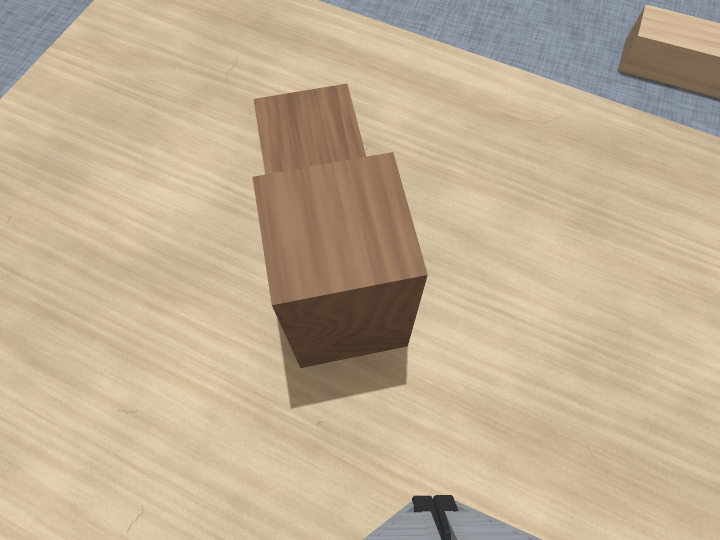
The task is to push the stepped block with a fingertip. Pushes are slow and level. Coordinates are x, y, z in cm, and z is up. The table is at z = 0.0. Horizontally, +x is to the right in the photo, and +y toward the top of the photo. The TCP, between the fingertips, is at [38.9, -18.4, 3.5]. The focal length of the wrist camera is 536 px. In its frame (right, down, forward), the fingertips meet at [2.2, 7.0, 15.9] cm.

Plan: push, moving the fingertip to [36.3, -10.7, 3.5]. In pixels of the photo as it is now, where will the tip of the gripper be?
[347, 270]

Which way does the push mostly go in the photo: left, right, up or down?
up

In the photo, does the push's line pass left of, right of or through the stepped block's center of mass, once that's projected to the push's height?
Through it

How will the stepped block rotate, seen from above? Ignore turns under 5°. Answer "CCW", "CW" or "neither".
neither

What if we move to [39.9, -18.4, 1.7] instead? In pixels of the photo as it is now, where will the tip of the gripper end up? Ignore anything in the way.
[457, 506]
